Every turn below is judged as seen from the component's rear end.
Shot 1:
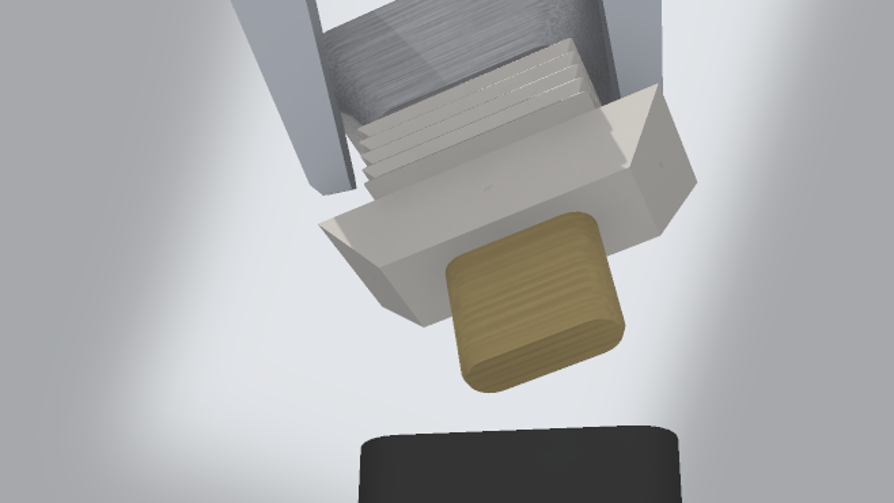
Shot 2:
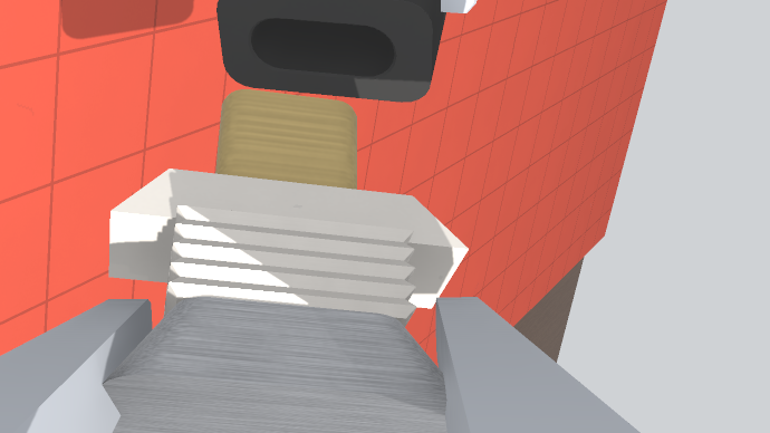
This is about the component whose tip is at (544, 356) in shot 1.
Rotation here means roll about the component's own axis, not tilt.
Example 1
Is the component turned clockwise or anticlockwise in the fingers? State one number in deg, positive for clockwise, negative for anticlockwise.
14
